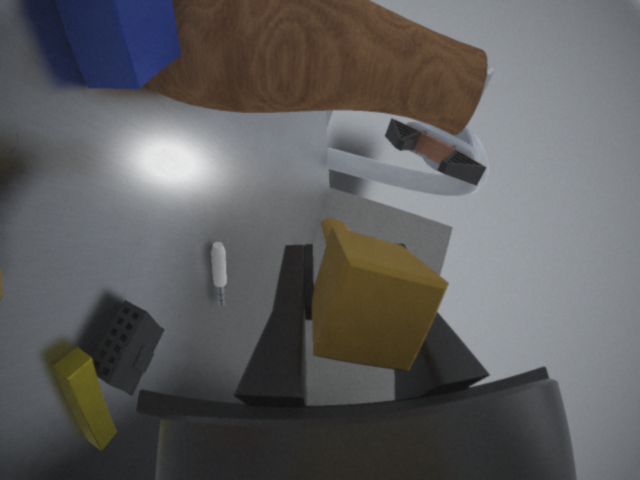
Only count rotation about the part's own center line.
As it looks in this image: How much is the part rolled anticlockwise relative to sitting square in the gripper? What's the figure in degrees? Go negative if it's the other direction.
-16.0
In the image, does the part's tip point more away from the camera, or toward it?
away
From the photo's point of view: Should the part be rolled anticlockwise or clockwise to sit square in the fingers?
anticlockwise
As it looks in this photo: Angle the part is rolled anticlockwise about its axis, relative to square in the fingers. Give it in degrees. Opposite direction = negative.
-16.0
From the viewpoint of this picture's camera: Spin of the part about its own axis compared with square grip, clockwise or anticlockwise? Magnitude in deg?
clockwise, 16.0°
